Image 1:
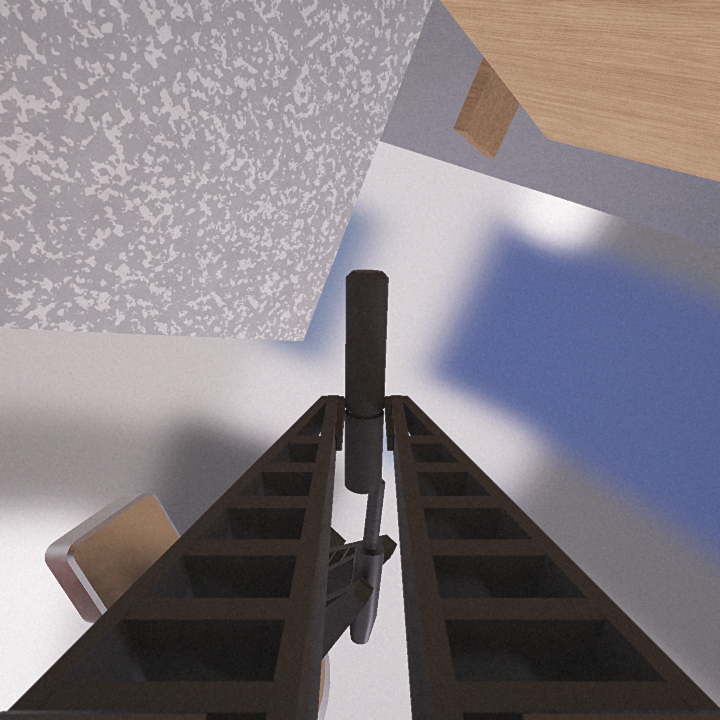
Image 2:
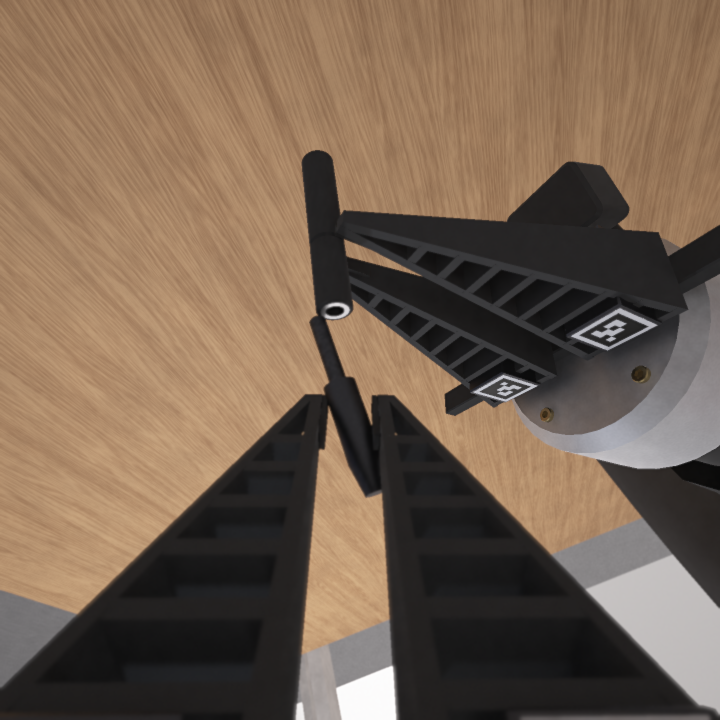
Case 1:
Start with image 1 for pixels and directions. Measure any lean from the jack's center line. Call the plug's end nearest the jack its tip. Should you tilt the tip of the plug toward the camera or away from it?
toward
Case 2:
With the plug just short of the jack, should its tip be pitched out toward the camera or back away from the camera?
Out toward the camera
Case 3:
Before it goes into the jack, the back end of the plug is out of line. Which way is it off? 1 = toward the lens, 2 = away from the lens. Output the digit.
1
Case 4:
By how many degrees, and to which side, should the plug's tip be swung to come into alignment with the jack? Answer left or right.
5 degrees, left
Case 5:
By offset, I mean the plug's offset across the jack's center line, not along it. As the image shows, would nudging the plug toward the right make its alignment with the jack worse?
Yes
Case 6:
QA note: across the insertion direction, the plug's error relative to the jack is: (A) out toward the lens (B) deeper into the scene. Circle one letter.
B
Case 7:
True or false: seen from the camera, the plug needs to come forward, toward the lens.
True
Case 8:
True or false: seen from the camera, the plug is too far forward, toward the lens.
False
